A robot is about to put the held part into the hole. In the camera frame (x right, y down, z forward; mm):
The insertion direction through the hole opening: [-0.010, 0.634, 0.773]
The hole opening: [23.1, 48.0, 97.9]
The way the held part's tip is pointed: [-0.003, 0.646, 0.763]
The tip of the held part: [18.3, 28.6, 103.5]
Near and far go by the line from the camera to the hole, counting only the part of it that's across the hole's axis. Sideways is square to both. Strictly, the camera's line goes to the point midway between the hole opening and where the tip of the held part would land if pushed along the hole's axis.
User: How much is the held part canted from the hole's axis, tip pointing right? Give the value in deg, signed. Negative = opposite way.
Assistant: +1

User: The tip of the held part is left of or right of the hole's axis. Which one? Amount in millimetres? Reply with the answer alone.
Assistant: 14.1 mm left

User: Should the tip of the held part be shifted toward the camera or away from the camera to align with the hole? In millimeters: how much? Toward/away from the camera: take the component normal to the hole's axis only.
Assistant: 13.1 mm toward

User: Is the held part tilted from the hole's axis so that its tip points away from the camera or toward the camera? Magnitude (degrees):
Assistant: 1° toward
